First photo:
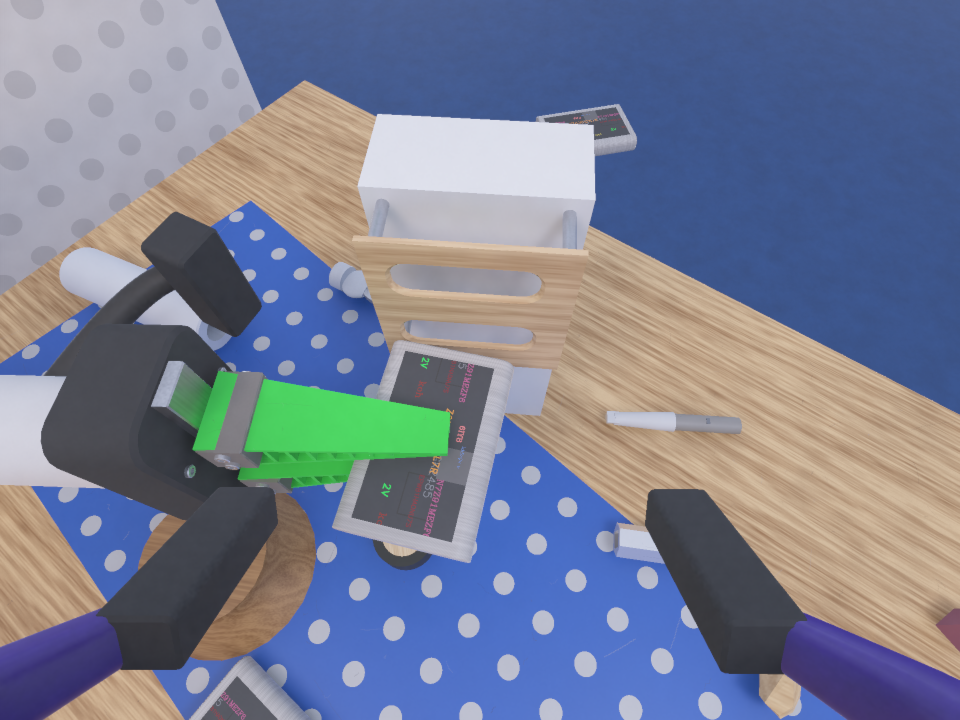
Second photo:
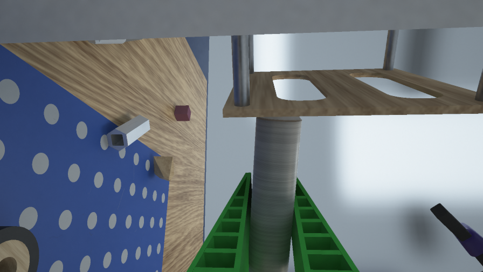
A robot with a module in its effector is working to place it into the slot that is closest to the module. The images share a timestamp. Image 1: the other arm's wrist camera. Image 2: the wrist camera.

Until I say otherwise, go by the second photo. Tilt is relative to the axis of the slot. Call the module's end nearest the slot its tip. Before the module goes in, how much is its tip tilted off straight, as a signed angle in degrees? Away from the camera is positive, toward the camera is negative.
+9°

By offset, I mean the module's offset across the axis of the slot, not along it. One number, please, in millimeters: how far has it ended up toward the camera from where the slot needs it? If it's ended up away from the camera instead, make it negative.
+6.5 mm

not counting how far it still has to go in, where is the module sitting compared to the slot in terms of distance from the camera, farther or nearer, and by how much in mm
nearer, 6.5 mm

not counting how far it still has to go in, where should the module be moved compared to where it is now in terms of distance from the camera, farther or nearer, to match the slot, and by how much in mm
farther, 6.5 mm

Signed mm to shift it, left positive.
-7.2 mm

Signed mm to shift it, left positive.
-7.2 mm

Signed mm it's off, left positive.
7.2 mm

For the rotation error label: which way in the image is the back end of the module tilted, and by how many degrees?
Left, 3°

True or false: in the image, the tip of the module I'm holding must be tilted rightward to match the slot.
False

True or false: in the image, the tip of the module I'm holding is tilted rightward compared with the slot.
True
